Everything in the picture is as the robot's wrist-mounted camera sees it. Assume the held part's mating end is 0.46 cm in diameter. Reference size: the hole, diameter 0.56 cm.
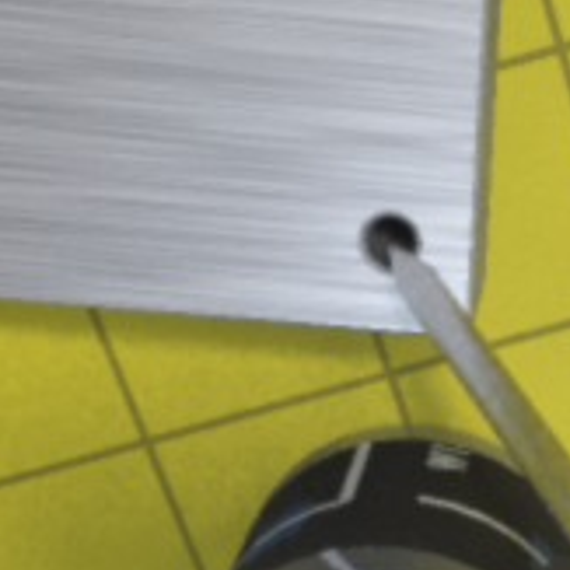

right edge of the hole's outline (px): [416, 242]
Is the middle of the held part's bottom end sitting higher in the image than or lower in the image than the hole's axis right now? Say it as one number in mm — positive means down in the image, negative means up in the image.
0.0
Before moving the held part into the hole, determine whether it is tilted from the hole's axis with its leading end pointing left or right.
left
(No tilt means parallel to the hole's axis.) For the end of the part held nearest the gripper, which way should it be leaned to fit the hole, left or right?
left
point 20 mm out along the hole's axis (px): [368, 291]
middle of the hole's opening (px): [390, 243]
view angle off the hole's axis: 15°
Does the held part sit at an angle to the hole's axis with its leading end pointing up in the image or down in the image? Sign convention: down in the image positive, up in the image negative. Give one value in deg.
-21
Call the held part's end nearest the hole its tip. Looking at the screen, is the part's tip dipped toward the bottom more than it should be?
No
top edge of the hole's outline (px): [388, 217]
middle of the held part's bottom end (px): [391, 245]
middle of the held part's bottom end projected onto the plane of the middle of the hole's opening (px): [392, 243]
